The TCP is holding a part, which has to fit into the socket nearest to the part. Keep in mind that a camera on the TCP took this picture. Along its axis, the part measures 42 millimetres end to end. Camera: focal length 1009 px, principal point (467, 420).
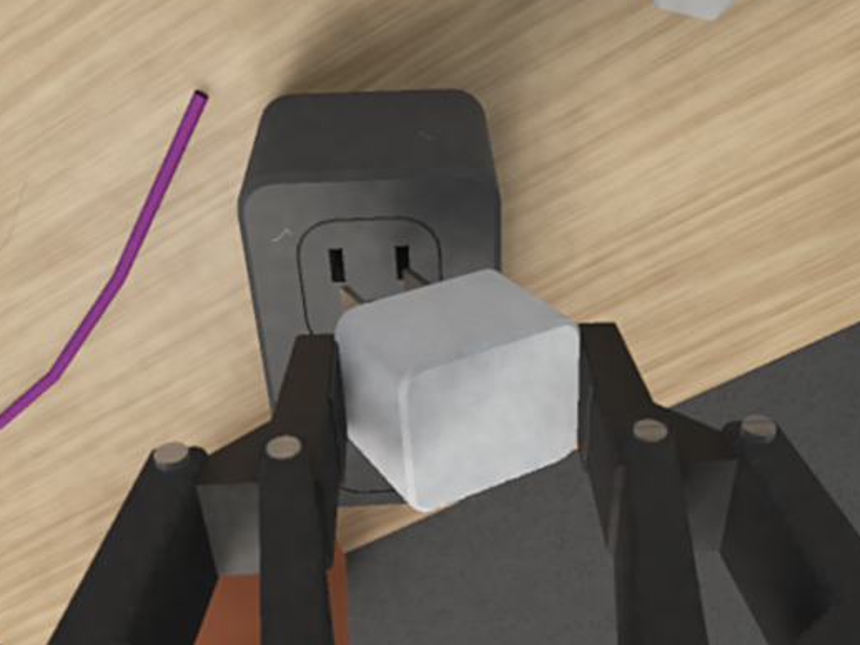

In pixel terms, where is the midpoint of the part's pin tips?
(378, 317)
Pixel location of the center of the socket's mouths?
(371, 287)
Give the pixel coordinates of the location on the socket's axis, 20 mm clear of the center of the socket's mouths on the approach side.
(369, 343)
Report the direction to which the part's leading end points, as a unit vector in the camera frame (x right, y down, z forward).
[-0.51, -0.45, 0.74]
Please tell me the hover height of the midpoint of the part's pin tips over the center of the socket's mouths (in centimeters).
1.36 cm
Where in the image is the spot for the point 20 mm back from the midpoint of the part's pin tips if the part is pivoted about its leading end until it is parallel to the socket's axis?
(377, 380)
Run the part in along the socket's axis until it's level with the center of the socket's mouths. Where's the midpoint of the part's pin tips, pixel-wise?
(379, 280)
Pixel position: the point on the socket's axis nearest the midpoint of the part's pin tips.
(370, 324)
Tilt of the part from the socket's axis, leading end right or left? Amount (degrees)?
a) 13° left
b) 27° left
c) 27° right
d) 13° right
b
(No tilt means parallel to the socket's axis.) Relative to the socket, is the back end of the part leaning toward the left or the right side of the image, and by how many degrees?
Toward the right side, 27 degrees
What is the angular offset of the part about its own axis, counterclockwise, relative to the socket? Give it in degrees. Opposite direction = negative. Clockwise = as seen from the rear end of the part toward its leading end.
0
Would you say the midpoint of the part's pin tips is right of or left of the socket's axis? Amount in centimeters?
Right, 0.15 cm
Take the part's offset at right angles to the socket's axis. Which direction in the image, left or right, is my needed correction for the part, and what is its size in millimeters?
Left, 1.5 mm
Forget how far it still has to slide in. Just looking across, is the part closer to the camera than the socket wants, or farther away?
closer
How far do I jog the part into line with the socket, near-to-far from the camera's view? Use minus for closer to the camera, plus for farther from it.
+1.6 mm
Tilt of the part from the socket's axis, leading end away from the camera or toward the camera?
Away
